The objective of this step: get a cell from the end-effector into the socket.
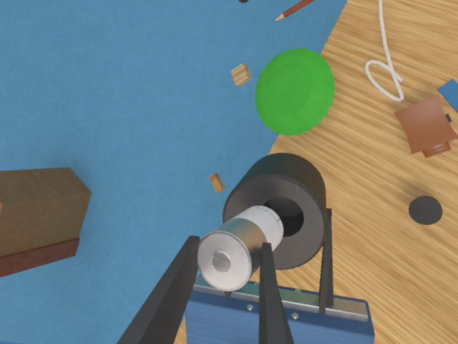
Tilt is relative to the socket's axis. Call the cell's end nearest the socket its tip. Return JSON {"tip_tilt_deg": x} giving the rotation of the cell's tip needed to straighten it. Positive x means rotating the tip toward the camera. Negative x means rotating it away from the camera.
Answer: {"tip_tilt_deg": 6}
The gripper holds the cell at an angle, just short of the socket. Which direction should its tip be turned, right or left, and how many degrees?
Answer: Left, 11 degrees
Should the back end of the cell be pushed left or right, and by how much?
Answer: Right, 11°
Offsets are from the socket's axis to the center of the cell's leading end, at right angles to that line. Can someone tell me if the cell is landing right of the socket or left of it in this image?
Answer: It's landing left of it.
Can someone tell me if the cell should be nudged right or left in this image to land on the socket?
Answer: It should be nudged right.
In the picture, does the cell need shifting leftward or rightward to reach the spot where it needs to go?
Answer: It needs shifting rightward.
